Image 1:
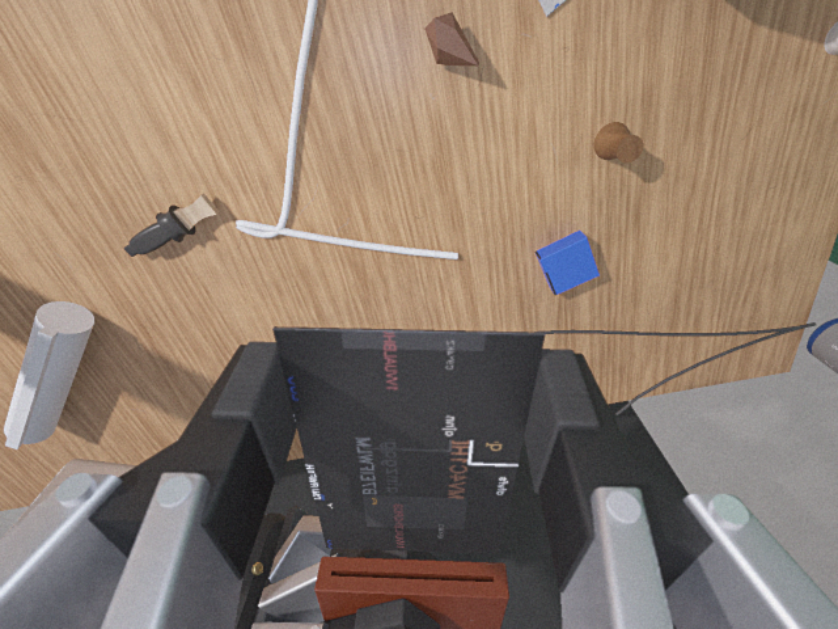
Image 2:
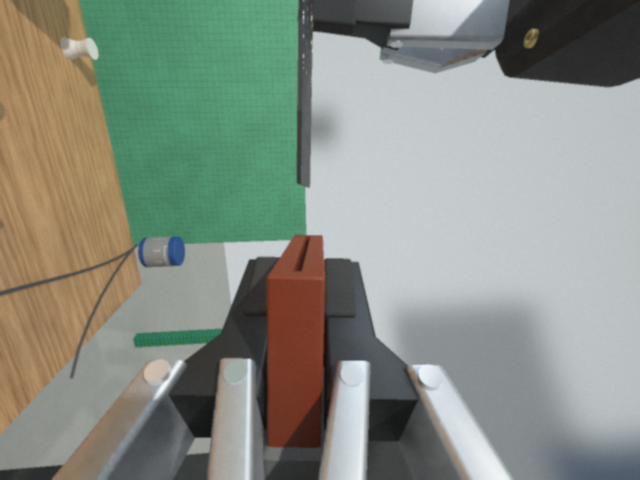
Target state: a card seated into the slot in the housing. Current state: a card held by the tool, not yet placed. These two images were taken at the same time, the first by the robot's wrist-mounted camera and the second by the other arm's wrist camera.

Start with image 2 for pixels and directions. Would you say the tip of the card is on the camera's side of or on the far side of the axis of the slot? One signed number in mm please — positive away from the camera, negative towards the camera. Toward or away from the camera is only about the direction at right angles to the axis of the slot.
0

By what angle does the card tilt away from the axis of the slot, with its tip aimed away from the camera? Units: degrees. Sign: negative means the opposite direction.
0.3

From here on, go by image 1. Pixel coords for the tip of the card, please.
(412, 550)

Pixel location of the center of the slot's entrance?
(412, 576)

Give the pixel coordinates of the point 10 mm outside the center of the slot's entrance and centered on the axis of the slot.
(412, 561)

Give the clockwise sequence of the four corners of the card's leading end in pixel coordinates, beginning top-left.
(331, 545), (494, 551), (494, 554), (330, 548)

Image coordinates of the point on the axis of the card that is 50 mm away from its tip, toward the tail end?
(410, 447)

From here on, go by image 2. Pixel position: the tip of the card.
(305, 186)

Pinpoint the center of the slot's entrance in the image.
(304, 248)

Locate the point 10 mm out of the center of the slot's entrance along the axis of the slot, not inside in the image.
(304, 213)

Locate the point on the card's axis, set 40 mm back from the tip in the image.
(307, 30)

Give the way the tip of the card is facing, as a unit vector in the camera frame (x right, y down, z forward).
[-0.02, 0.99, 0.15]

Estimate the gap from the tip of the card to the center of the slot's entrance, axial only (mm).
17 mm

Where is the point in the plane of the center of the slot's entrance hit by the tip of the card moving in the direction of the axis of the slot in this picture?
(304, 248)

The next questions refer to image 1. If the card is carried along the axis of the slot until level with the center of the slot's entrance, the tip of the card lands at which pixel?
(412, 576)
